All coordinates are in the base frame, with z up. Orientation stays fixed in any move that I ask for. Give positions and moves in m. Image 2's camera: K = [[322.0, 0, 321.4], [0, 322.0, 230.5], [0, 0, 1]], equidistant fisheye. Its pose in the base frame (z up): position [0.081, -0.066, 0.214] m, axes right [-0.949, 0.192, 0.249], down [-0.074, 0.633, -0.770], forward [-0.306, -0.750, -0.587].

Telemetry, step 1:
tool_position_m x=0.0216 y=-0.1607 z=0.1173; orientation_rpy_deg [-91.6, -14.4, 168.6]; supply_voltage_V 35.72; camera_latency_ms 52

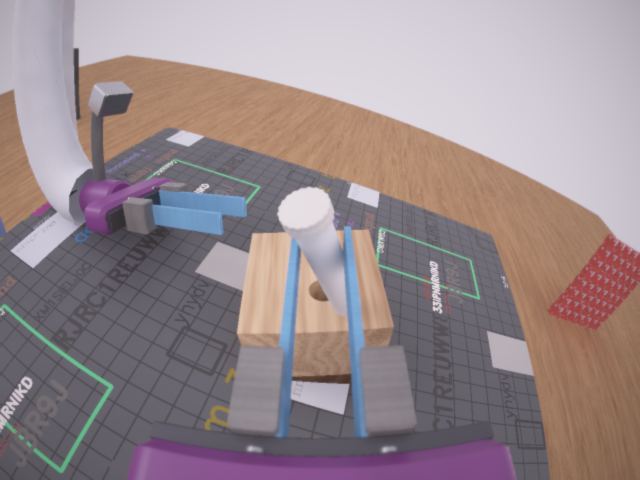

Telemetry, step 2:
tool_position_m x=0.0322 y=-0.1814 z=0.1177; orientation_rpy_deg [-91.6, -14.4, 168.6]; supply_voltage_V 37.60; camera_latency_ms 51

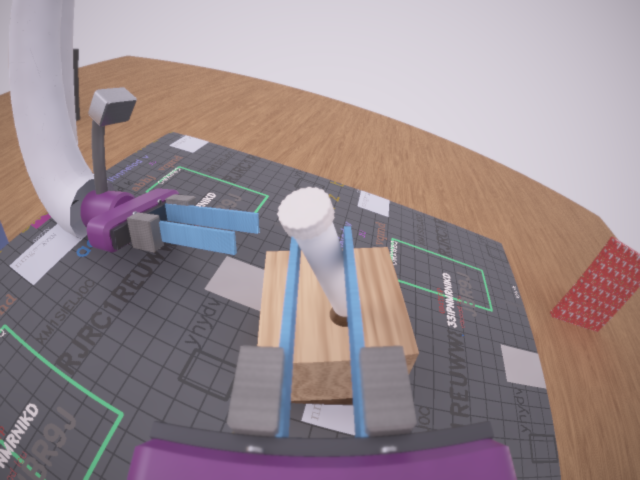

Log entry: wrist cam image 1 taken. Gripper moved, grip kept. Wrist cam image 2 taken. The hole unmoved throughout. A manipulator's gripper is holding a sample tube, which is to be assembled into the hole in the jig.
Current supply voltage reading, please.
37.60 V

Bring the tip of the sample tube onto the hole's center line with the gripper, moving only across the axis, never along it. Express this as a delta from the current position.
x=0.0012 y=0.0015 z=-0.0002
